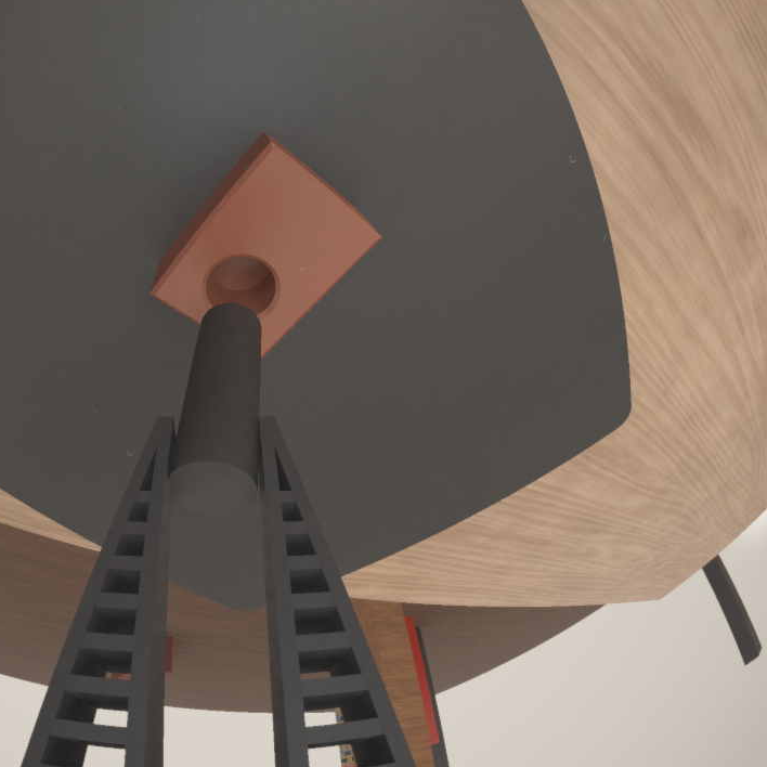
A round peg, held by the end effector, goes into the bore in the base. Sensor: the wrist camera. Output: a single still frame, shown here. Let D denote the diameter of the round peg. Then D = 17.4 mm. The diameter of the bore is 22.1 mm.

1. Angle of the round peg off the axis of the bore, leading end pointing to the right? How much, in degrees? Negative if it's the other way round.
5
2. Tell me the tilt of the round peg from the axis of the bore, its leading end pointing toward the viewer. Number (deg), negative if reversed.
1
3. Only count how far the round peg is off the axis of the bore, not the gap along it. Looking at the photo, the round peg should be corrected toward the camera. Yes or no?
Yes
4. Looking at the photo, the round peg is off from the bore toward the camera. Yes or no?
No
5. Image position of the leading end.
(230, 329)
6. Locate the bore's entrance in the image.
(241, 290)
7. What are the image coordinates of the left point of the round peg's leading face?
(200, 329)
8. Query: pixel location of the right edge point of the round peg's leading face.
(261, 329)
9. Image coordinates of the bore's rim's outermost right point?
(276, 289)
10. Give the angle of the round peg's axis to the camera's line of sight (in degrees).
33 deg
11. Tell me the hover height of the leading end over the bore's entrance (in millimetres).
16.9 mm
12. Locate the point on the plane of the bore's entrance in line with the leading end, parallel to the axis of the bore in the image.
(230, 301)
